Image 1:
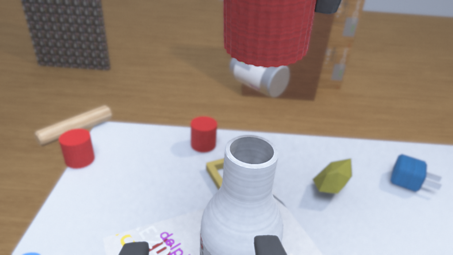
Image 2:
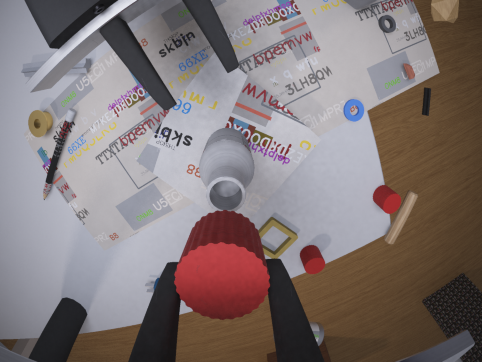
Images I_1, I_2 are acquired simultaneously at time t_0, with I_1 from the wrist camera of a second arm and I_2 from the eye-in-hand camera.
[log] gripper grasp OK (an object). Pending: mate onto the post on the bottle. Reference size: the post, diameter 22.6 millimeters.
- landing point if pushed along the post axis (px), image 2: (225, 195)
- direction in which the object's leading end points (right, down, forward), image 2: [-0.03, -0.20, 0.98]

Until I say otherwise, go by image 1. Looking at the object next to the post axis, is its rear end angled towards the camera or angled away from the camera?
towards

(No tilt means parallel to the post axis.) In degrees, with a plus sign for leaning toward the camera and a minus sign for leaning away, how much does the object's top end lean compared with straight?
+10°
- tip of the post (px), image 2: (225, 195)
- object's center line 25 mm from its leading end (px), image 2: (222, 278)
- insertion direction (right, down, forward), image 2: [-0.04, -0.36, 0.93]
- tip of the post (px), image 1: (251, 149)
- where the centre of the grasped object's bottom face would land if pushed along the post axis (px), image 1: (251, 149)
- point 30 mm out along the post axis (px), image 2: (225, 223)

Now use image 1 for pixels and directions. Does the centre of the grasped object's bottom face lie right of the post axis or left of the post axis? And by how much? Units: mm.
0.0 mm
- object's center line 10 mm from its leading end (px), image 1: (267, 16)
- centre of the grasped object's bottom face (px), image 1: (265, 44)
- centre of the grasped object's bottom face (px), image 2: (224, 243)
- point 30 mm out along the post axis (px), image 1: (260, 85)
